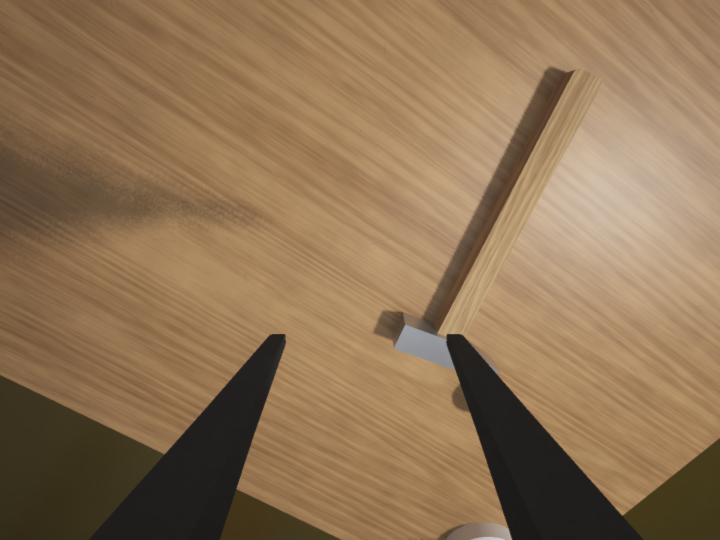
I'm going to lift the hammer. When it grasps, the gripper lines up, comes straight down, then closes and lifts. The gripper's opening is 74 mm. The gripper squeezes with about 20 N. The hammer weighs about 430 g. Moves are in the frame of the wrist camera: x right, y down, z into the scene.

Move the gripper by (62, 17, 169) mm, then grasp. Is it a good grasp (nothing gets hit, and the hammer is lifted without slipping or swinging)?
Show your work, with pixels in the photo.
Open fingertips: (390, 323) and (473, 323)
Their height above the table: 7 mm
Way in: clear.
The fingers overlap it by 18 mm from their tips.
Width at the pads: 60 mm
Once gripped, the pads press on it about 20° from head-on.
Weight: about 430 g
Center of mass: (446, 329), 15 mm horizontally from the middle of where it's gripped
The pads can hold that.
Answer: Yes

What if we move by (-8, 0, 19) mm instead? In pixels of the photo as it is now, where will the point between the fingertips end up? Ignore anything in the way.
(349, 331)

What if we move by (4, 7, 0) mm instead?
(374, 354)

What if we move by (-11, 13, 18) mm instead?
(343, 357)

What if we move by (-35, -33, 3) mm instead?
(291, 266)

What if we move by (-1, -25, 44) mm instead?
(363, 281)

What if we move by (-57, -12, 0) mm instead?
(242, 312)

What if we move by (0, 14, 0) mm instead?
(365, 367)

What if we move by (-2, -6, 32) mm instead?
(361, 317)
